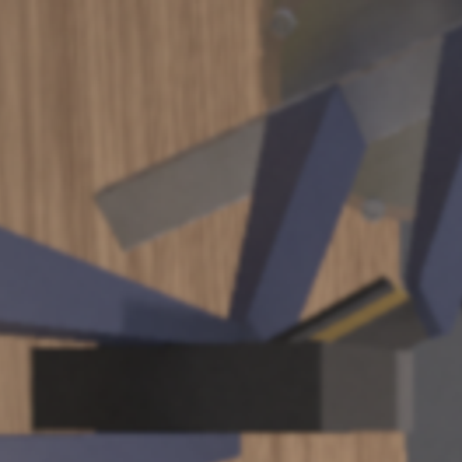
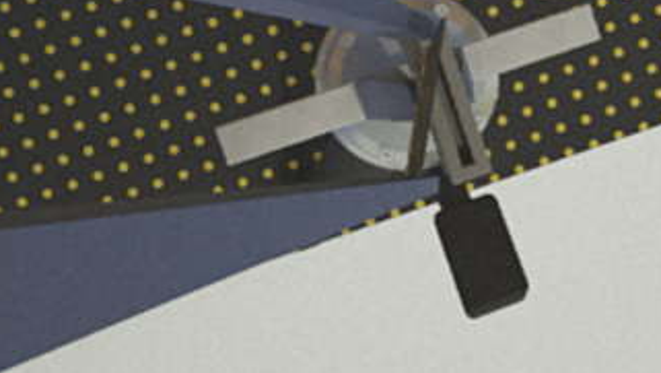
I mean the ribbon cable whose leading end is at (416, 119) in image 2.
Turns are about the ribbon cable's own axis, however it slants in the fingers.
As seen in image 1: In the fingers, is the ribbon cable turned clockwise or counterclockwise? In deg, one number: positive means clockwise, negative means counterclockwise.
-8
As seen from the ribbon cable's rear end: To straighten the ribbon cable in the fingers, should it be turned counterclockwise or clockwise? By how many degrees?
counterclockwise, 8°
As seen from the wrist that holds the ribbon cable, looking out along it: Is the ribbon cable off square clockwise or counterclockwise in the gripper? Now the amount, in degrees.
clockwise, 8°
